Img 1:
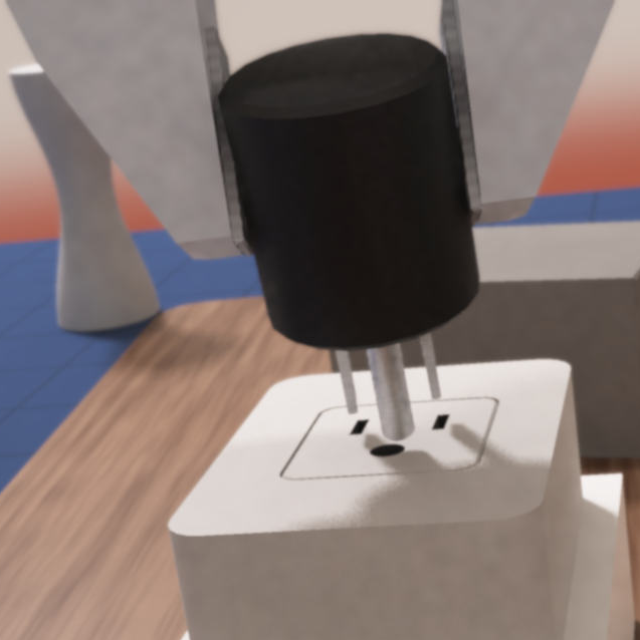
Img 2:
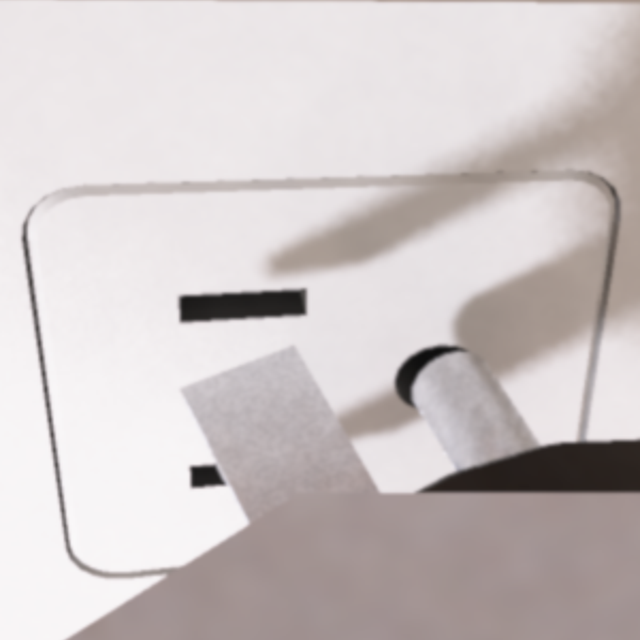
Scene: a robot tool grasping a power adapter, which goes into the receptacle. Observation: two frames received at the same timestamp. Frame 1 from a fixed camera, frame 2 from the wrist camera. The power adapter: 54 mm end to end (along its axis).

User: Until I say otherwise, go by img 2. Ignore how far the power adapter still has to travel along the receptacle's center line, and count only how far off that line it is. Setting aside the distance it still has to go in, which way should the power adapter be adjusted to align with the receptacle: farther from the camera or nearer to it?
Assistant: Farther
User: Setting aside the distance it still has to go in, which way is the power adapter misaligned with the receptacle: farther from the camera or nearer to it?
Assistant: Nearer
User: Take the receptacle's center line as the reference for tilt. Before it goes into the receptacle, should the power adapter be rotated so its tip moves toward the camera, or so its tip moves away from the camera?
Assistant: It should be rotated so its tip moves away from the camera.
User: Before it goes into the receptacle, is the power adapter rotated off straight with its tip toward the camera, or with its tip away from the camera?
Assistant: It's rotated with its tip toward the camera.
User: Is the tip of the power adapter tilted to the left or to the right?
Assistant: The tip is tilted to the left.
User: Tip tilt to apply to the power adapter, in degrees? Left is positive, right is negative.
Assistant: -11°
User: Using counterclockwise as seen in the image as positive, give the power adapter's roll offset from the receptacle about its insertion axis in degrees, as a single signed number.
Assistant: 13
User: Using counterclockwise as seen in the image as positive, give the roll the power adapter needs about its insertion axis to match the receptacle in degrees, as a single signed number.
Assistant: -13
